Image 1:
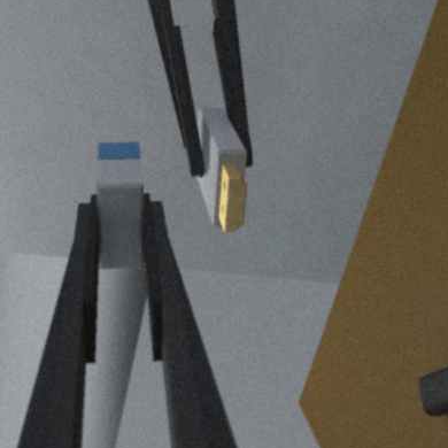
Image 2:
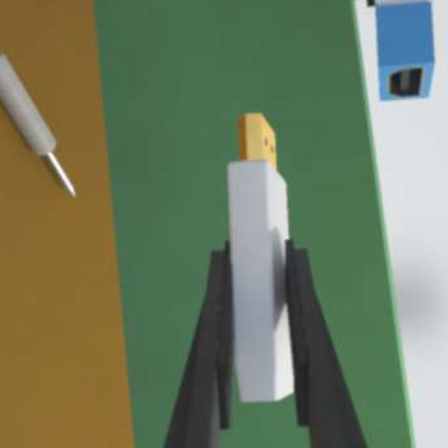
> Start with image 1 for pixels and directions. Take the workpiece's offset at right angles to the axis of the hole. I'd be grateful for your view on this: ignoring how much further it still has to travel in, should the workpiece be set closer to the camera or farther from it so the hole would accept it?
closer
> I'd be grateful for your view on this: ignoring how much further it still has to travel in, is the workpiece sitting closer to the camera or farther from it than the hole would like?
farther
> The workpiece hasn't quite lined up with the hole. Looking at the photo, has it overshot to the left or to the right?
It has overshot to the right.
